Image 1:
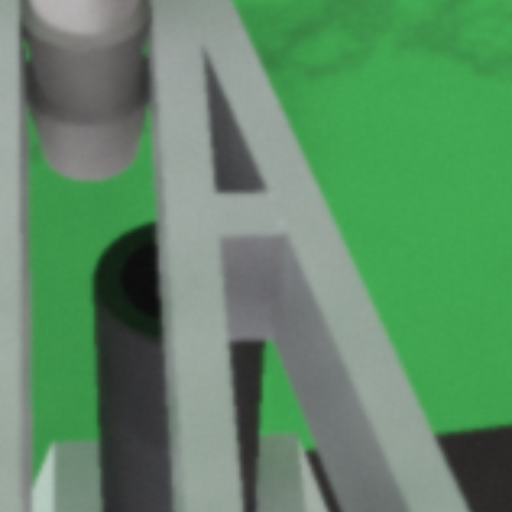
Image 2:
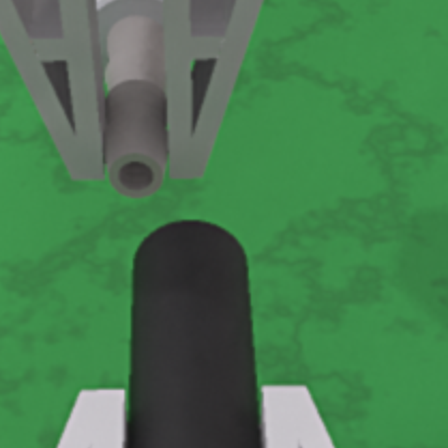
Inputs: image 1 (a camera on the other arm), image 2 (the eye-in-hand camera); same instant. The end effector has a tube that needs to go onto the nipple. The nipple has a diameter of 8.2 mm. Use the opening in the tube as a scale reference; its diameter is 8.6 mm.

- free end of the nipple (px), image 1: (90, 143)
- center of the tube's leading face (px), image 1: (180, 277)
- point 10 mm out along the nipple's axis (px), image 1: (93, 239)
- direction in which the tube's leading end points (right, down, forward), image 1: [-0.02, -0.73, -0.68]
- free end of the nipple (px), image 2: (135, 176)
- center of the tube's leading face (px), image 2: (190, 267)
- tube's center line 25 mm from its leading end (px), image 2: (194, 428)
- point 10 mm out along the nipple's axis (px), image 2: (134, 234)
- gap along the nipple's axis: 15 mm
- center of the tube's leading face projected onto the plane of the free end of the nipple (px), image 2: (188, 177)
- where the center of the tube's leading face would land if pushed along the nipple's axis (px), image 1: (183, 137)
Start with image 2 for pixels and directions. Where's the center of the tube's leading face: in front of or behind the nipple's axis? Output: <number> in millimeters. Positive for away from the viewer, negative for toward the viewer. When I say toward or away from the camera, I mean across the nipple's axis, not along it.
0
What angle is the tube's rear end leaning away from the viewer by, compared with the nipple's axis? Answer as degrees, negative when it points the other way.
-6
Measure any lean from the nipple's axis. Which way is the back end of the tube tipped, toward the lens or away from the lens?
Toward the lens
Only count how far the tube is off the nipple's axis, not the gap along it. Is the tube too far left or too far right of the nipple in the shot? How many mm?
Right, 6 mm
